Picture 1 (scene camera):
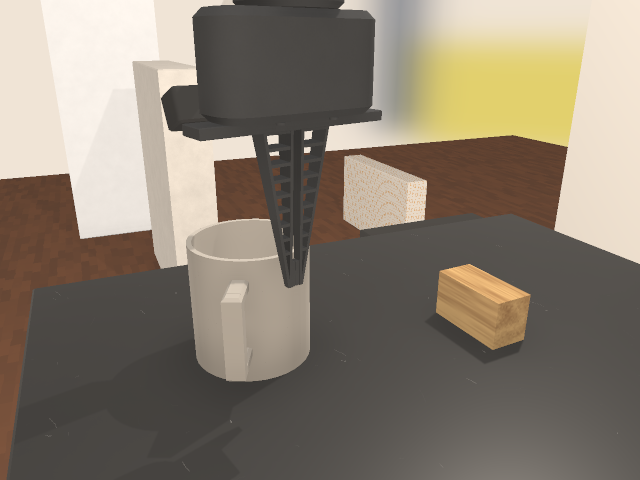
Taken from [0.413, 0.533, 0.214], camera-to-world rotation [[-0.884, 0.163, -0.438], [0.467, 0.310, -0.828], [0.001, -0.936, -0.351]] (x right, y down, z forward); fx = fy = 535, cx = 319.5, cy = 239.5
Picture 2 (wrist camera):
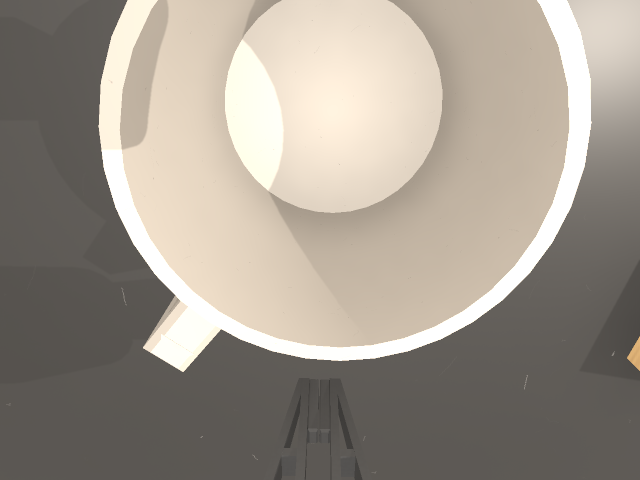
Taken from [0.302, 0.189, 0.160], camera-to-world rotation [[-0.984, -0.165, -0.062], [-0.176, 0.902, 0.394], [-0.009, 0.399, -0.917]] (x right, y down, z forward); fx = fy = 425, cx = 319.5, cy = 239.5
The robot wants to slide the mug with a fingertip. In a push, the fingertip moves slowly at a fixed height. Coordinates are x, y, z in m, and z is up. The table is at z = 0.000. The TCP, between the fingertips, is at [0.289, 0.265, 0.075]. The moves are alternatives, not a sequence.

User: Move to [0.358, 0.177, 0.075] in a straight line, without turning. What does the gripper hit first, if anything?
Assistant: The mug

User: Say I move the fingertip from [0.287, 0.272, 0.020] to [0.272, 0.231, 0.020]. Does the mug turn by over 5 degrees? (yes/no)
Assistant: yes

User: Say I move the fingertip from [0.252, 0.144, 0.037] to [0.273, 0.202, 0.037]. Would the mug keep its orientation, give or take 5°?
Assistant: No.
